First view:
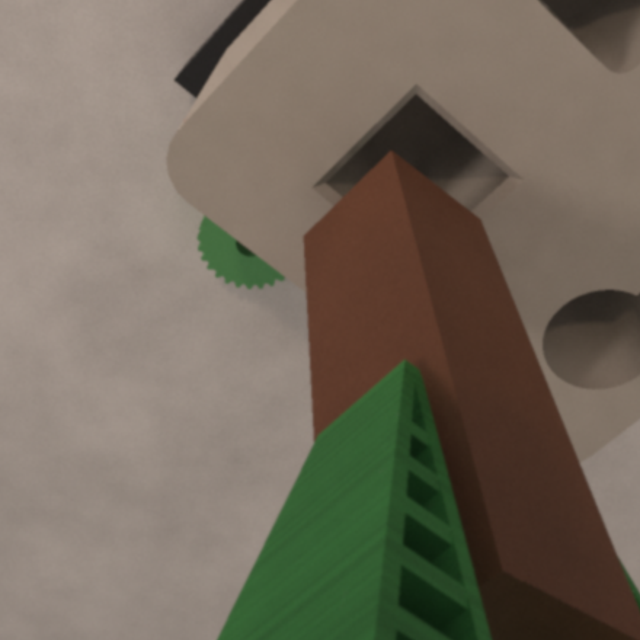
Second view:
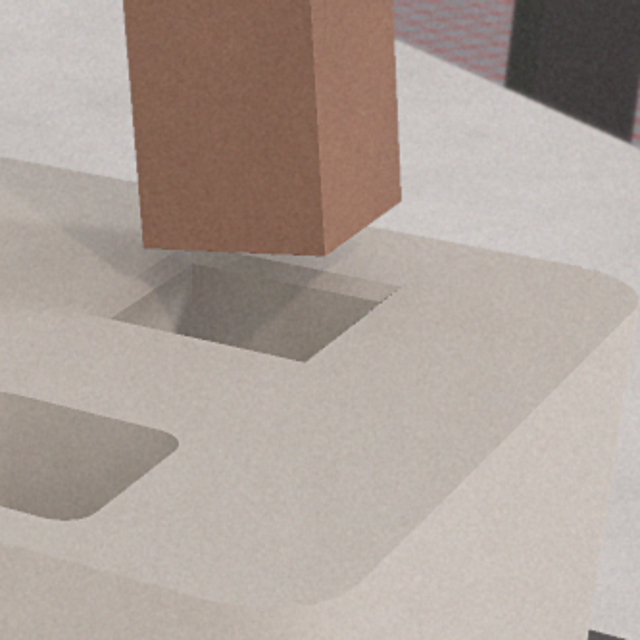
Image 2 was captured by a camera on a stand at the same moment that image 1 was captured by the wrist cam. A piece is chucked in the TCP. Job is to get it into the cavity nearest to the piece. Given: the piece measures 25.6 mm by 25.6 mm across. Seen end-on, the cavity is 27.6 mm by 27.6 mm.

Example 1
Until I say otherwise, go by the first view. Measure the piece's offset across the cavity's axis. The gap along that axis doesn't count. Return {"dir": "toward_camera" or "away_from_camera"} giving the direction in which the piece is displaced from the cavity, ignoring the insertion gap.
{"dir": "away_from_camera"}

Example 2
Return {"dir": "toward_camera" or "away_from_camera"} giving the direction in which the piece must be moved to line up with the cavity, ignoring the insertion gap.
{"dir": "toward_camera"}

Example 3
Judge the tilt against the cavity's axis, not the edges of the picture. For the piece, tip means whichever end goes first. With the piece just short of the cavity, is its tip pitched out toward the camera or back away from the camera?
Out toward the camera

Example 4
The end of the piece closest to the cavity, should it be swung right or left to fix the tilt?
It should be swung right.

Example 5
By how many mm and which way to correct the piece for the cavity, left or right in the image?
6 mm right
